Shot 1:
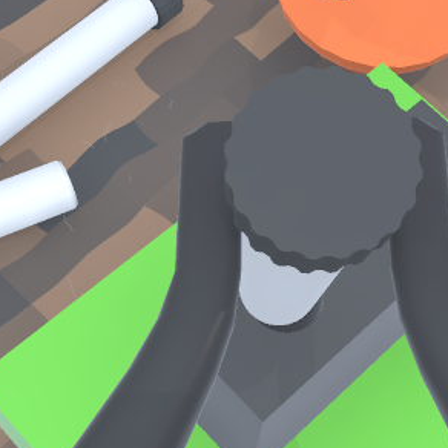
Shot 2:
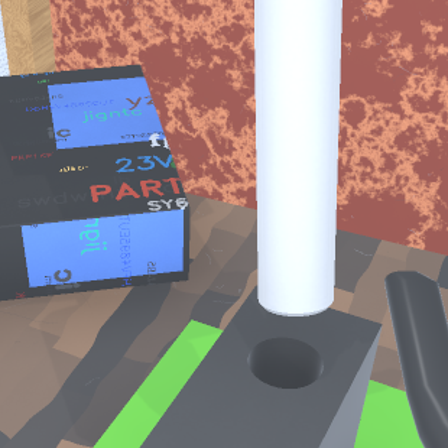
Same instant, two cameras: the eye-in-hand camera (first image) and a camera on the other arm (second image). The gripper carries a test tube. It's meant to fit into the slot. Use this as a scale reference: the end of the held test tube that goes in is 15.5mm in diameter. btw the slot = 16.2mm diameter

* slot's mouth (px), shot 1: (285, 296)
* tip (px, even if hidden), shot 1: (278, 286)
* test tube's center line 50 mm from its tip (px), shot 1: (292, 247)
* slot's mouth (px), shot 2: (285, 362)
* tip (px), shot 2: (295, 302)
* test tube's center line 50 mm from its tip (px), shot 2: (297, 52)
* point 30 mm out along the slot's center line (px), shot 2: (300, 249)
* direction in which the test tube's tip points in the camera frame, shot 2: [0.08, 0.90, 0.43]
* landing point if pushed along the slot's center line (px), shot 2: (289, 349)
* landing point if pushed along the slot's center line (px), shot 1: (273, 311)
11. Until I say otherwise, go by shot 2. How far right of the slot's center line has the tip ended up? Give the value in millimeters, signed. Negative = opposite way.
0
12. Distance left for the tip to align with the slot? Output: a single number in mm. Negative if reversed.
0
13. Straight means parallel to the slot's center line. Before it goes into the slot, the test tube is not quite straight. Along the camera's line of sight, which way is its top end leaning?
Away from the camera
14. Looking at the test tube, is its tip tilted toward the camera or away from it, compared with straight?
toward
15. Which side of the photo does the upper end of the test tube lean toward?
The left.
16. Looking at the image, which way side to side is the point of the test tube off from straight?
Right
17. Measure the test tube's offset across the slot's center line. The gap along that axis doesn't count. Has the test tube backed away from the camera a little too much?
Yes
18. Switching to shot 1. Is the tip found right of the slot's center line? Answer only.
no
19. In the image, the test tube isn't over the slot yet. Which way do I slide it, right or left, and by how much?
Right, 2 mm
